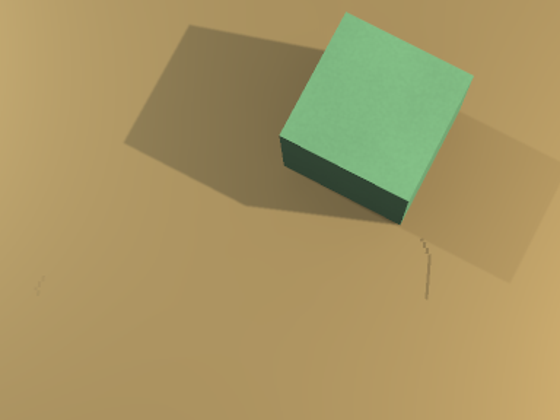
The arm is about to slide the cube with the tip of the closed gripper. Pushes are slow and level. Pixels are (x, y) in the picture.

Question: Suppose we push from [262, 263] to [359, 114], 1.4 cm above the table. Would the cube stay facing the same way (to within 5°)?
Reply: No.
